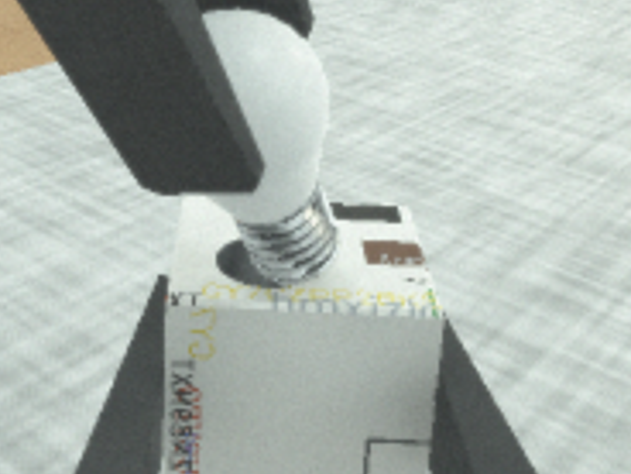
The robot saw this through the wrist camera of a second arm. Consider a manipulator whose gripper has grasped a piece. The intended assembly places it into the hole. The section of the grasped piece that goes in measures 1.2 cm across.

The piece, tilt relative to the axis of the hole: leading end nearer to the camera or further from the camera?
further

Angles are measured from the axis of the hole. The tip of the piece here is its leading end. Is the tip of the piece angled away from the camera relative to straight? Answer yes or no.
yes

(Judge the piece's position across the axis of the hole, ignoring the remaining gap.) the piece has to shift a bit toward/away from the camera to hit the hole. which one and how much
away, 1.4 mm

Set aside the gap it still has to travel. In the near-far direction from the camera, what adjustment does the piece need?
Move it farther from the camera.

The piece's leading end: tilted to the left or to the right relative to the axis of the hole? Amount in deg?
19 degrees right

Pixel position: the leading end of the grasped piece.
[297, 250]

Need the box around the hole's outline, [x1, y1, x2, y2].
[215, 236, 317, 288]

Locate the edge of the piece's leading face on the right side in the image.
[341, 243]

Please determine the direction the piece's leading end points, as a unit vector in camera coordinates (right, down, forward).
[0.34, 0.78, 0.53]

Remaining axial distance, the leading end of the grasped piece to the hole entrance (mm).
2.7 mm

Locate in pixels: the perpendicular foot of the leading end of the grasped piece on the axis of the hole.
[267, 242]

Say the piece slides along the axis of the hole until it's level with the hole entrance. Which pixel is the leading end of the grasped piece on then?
[296, 268]
